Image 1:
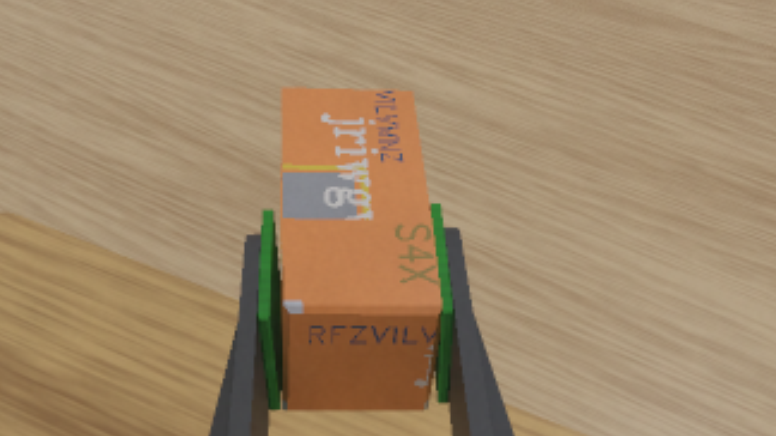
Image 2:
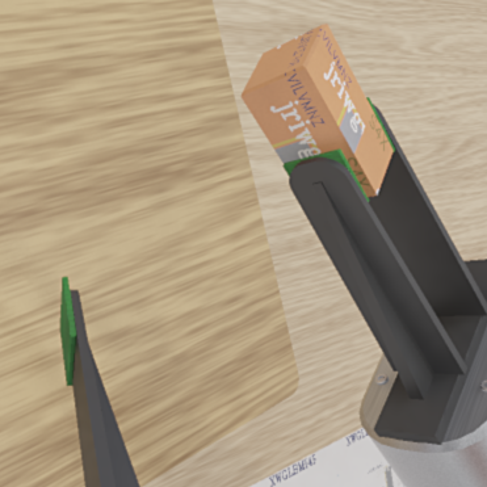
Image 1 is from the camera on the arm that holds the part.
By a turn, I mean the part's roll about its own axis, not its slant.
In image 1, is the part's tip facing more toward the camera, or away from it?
Away

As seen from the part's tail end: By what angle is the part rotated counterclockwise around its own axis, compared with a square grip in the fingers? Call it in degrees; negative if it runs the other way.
-5

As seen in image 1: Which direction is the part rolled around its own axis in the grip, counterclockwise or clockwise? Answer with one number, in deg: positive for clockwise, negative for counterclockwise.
5

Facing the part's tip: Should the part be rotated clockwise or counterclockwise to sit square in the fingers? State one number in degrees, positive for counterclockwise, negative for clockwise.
-5
